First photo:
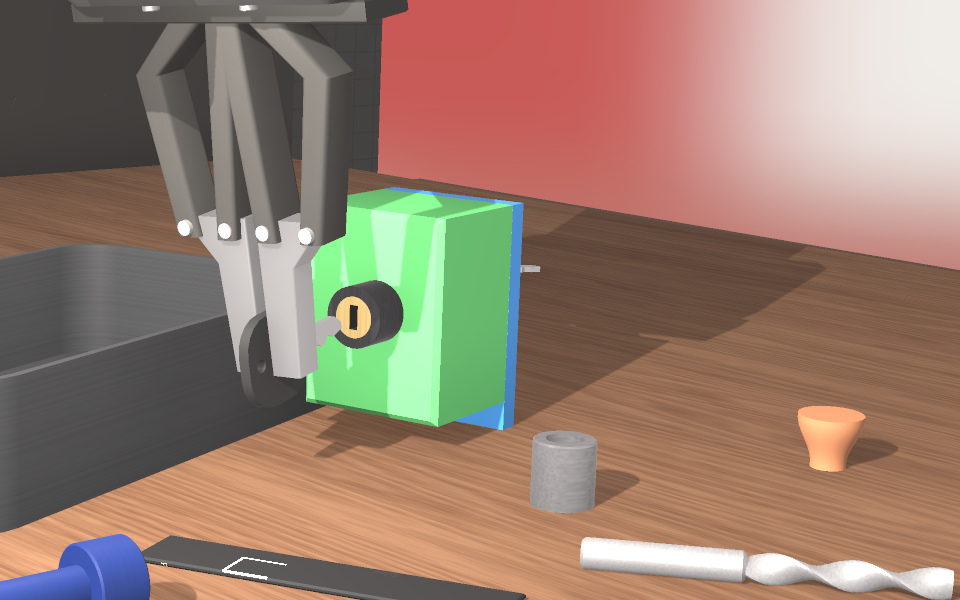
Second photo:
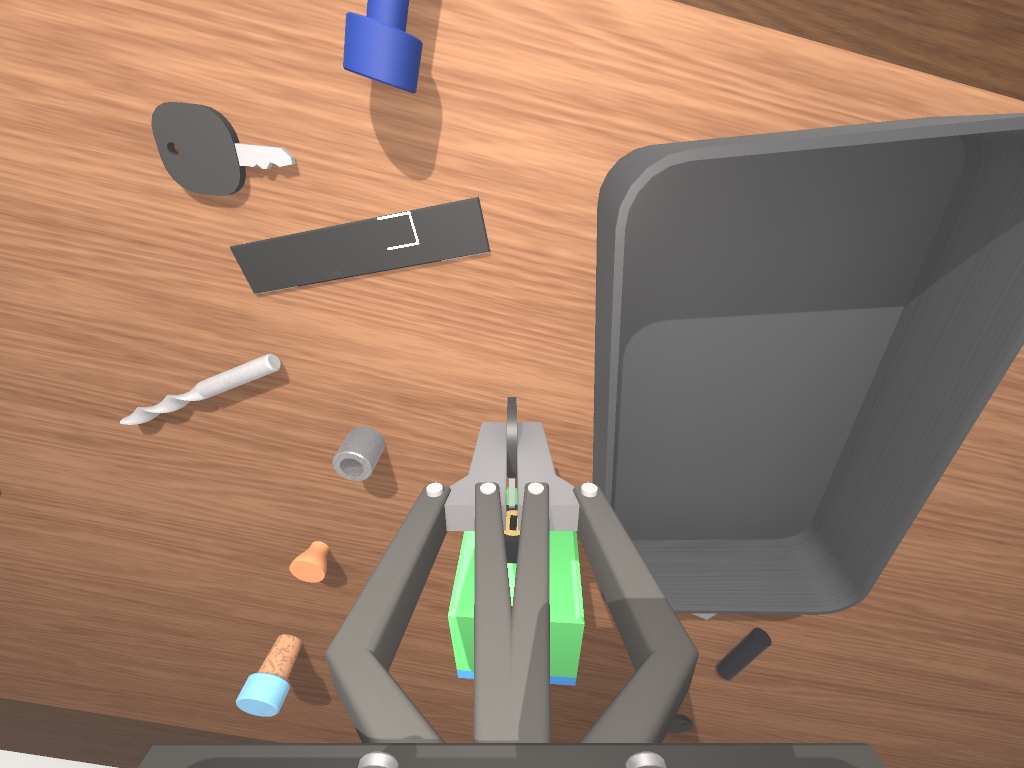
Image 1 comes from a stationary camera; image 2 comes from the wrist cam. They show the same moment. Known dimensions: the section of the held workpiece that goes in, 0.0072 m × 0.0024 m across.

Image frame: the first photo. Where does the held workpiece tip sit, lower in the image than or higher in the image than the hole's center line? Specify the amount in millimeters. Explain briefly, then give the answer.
Tip at (338, 324), hole at (353, 317)
Gap along the axis ≈ 9.1 mm
Pushed straight in, it lands at (354, 320)
Its miss has a component of 2.9 px down in the image
Scale that way ≈ 3.22 px/mm
Offset = 2.9 / 3.22 = 0.9 mm
Answer: lower, 0.9 mm

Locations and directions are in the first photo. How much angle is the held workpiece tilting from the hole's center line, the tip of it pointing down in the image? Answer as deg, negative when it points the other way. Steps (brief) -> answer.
Tip at (338, 324)
30 mm back along its center line: (279, 354)
If it were straight, that would be at (279, 340)
The difference has a component of 13.2 px down in the image
At about 3.41 px/mm, that's 13.2 / 3.41 = 3.9 mm
Its rear end leans asin(3.9 / 30) = 7° that way, so its tip points up in the image
Answer: -7

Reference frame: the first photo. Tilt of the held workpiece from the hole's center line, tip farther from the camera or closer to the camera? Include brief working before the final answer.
If it were straight, the held workpiece would be seen about 36° from end-on
It's seen about 40° from end-on
Its rear end leans 40 - 36 = 4° farther from the camera, so its tip points closer to the camera
Answer: closer
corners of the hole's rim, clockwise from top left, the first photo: (349, 304), (357, 305), (357, 330), (349, 329)
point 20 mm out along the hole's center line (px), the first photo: (316, 327)
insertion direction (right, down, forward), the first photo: [0.51, -0.14, 0.85]
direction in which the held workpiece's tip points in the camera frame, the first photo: [0.51, -0.28, 0.81]
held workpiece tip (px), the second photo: (511, 506)
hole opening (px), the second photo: (513, 522)
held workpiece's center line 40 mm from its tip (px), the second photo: (511, 419)
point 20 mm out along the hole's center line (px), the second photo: (512, 488)
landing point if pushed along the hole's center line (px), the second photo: (512, 521)
